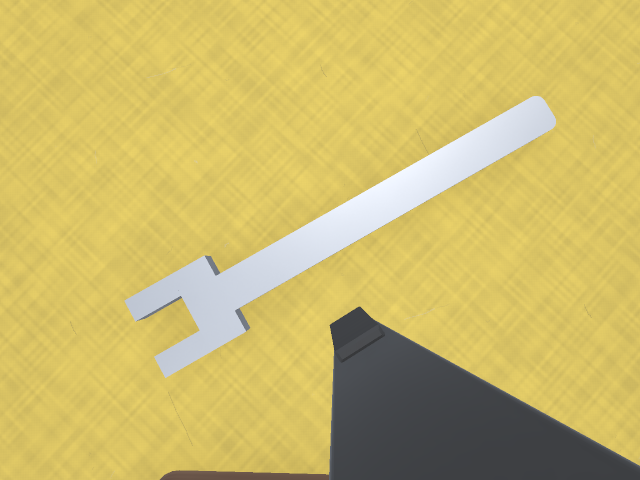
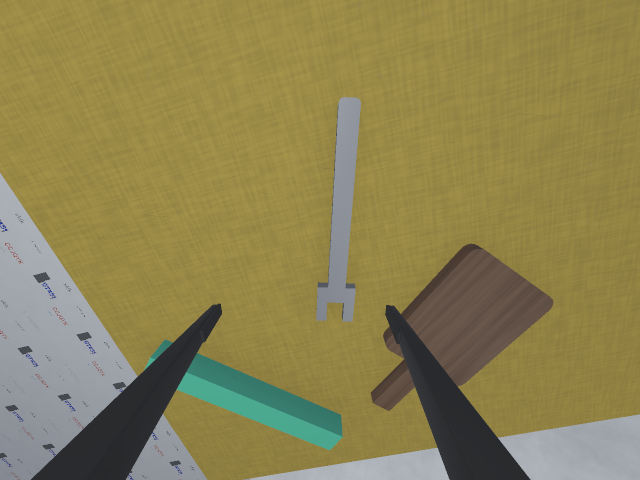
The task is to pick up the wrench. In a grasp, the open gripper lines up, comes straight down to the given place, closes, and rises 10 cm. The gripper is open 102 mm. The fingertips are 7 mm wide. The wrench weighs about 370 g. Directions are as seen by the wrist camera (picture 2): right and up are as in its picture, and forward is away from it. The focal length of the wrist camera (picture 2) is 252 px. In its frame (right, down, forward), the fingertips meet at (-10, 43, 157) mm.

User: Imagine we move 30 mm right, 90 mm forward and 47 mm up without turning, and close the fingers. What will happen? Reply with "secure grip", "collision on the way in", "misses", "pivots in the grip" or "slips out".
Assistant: secure grip

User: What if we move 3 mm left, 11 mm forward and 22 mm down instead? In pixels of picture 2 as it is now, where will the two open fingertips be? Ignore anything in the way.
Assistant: (223, 336) and (376, 337)

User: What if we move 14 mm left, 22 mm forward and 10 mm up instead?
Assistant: (214, 285) and (357, 286)

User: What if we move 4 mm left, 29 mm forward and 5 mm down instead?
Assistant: (231, 304) and (369, 305)

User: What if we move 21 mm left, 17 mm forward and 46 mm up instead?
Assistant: (200, 235) and (348, 236)

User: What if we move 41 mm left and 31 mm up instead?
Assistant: (155, 258) and (319, 259)

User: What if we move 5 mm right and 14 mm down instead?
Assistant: (230, 330) and (394, 331)

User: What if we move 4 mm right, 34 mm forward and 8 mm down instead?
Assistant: (244, 307) and (379, 308)

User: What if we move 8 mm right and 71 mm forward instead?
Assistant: (261, 287) and (373, 287)
